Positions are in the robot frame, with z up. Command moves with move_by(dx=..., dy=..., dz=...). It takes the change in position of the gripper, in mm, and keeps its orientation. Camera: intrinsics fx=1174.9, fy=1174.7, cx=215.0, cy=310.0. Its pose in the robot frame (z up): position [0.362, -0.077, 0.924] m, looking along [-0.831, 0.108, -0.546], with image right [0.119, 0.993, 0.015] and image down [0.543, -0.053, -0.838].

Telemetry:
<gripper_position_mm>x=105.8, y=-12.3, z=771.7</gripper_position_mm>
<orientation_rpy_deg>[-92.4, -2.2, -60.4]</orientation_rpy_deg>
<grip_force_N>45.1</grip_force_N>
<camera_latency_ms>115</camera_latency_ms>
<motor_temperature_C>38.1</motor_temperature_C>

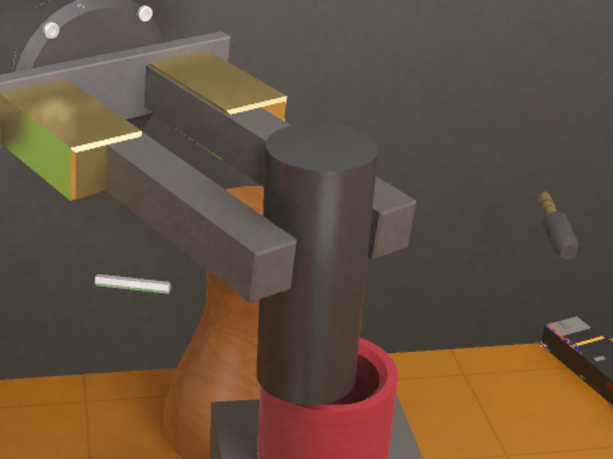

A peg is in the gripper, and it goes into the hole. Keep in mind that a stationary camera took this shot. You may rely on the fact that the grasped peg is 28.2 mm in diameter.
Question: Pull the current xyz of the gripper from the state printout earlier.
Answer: x=105.8, y=-12.3, z=771.7

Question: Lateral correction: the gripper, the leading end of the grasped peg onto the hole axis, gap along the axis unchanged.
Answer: move_by(dx=-5.0, dy=8.0, dz=0.0)
